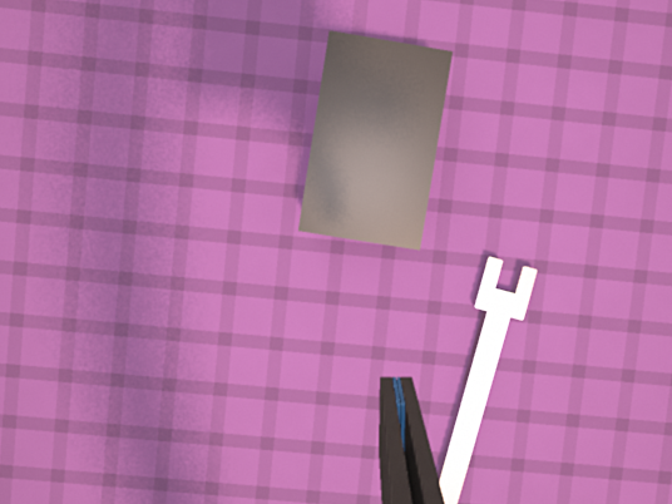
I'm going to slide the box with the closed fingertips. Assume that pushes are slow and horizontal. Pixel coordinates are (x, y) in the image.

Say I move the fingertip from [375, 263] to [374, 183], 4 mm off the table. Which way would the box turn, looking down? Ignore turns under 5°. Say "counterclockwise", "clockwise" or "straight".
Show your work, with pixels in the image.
In the image, it goes mostly up.
The center of mass is at [373, 146].
The push's line passes through the center of mass.
Pushing up, through the center of mass, slides it with almost no turn.
Answer: straight
